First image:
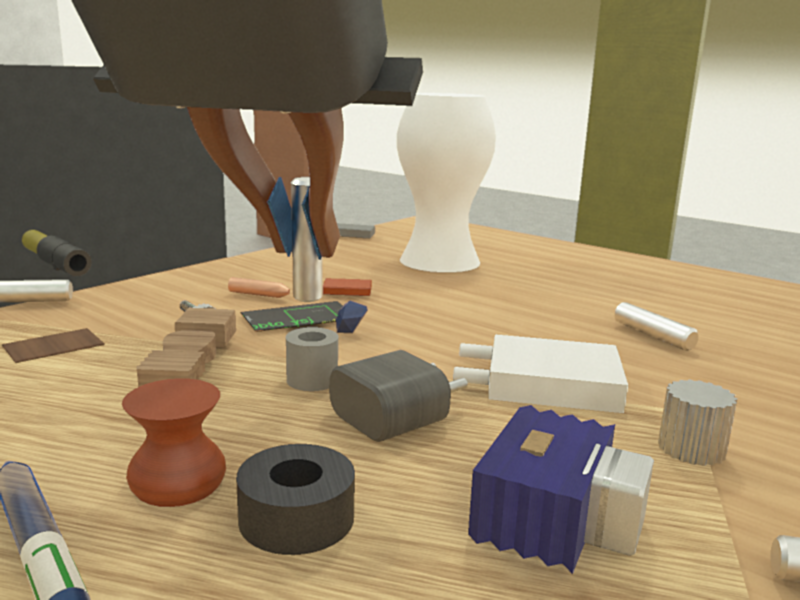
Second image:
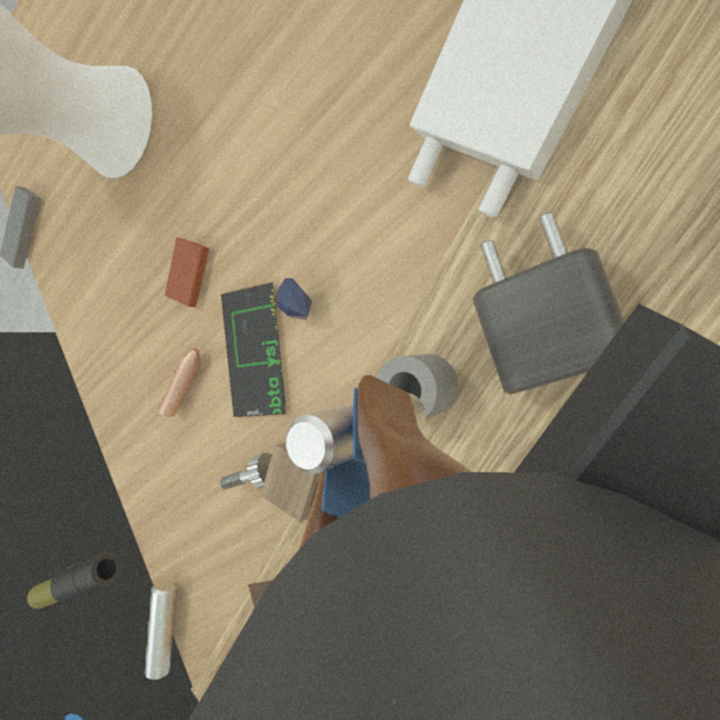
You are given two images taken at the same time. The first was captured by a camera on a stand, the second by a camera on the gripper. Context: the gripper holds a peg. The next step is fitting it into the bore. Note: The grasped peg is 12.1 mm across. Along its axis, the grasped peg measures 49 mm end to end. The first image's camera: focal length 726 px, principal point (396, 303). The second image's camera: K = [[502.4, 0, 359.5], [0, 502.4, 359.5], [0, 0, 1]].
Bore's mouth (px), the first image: (312, 336)
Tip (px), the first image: (307, 298)
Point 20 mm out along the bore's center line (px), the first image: (311, 292)
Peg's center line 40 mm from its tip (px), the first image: (307, 201)
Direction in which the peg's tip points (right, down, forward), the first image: [-0.03, 0.95, 0.31]
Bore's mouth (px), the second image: (404, 390)
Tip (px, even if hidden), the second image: (407, 413)
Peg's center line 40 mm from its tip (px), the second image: (329, 438)
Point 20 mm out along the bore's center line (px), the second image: (375, 396)
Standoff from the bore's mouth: 21.0 mm
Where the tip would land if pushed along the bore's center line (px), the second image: (435, 404)
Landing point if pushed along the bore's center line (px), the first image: (308, 346)
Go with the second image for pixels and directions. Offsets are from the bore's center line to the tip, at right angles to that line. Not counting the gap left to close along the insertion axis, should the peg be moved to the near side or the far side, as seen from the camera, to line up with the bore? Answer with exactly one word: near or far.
far
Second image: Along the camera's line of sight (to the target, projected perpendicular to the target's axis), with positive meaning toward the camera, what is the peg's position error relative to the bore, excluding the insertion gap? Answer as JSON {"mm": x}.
{"mm": 9.5}
